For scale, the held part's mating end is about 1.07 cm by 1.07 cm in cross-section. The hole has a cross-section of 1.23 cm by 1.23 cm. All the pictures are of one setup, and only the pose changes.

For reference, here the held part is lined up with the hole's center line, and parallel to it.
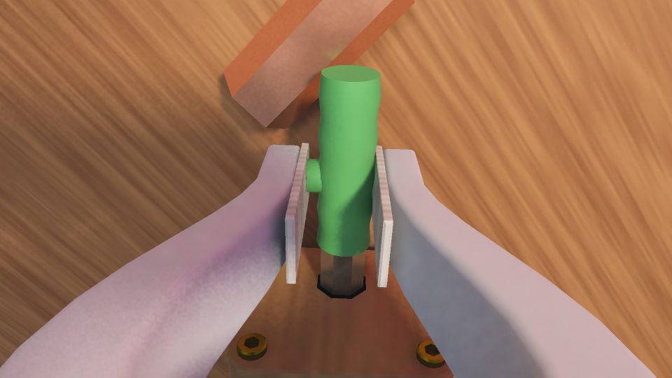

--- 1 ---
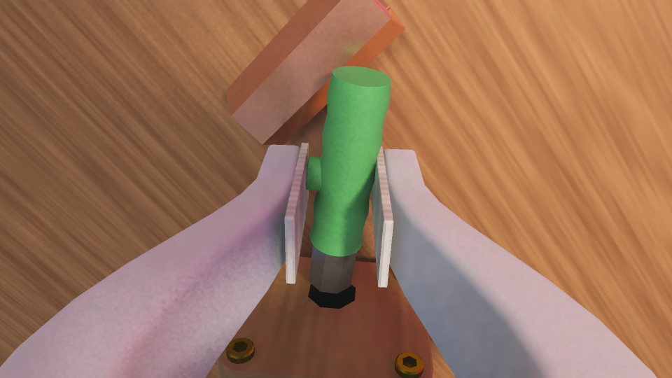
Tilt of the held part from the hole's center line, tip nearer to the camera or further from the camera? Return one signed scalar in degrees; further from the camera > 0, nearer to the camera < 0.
2

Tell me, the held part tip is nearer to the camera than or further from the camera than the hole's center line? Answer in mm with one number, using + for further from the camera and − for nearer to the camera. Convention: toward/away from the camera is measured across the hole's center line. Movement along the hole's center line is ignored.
-3
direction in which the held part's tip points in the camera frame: [-0.13, 0.86, 0.50]

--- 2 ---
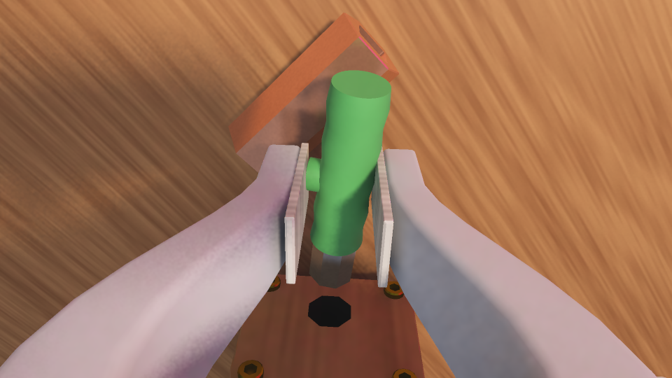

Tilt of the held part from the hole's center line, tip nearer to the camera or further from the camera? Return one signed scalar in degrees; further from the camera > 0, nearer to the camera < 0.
6

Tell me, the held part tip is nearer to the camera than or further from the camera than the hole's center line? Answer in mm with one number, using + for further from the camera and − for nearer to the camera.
-5
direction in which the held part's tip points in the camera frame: [-0.12, 0.80, 0.59]

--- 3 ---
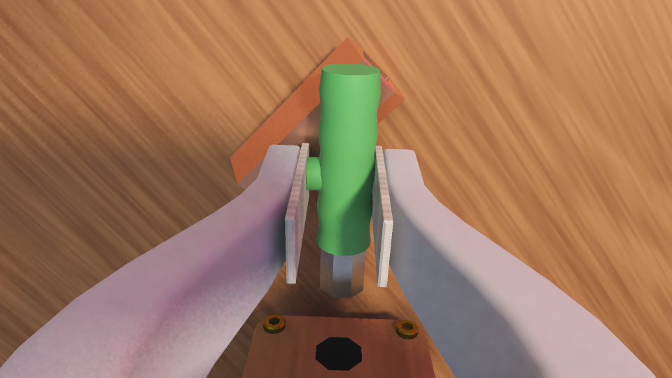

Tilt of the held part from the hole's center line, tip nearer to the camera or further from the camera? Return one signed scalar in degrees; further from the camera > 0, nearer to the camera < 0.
0

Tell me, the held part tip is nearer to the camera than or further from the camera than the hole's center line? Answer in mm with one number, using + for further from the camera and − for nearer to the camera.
0
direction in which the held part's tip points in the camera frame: [-0.03, 0.91, 0.41]

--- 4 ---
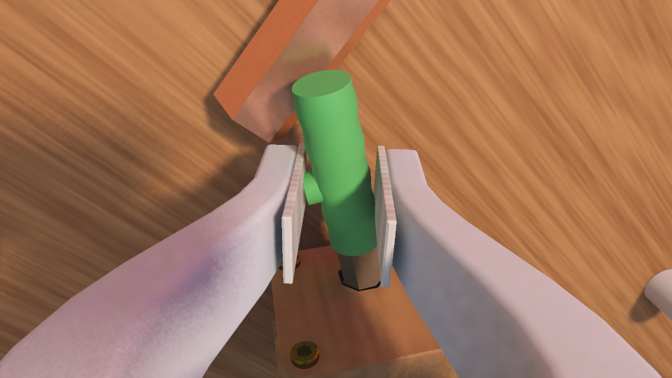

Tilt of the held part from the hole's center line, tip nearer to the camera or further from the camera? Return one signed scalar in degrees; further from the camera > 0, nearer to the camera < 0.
4

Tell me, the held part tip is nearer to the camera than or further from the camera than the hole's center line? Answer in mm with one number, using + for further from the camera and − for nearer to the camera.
-2
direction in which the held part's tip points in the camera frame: [0.19, 0.81, 0.56]

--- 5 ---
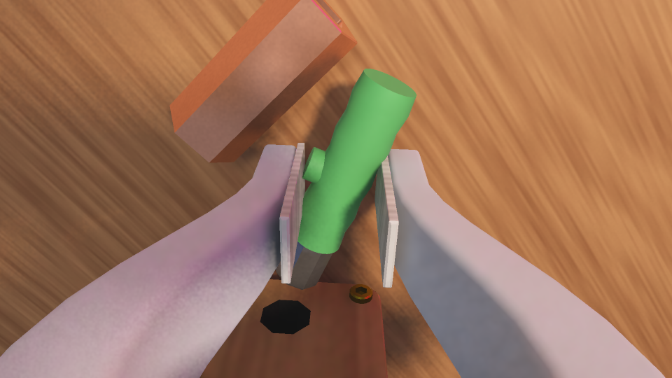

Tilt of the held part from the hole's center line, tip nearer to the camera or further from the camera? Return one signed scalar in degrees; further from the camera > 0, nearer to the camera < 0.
3

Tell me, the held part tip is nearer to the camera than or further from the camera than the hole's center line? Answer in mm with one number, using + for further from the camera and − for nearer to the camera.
4
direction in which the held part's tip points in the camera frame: [-0.40, 0.81, 0.44]

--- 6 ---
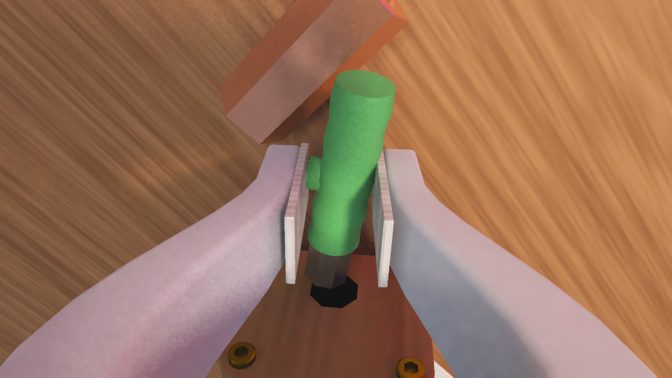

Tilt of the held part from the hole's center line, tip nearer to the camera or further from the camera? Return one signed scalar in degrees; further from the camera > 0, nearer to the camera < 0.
2

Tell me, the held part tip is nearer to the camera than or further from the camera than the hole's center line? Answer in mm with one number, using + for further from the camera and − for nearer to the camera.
1
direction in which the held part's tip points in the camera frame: [-0.16, 0.80, 0.57]

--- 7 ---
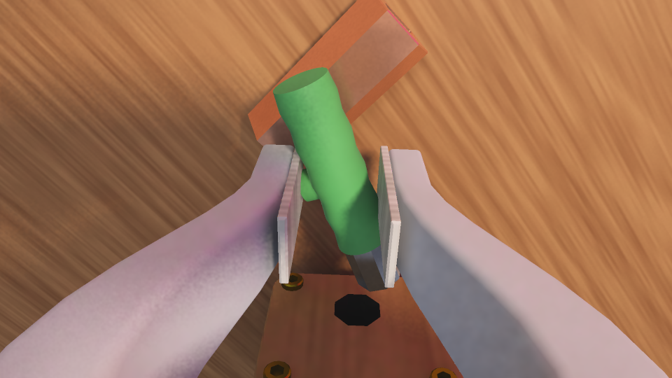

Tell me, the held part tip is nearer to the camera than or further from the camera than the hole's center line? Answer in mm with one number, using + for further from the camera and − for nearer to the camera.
-2
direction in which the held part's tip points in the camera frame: [0.35, 0.83, 0.44]
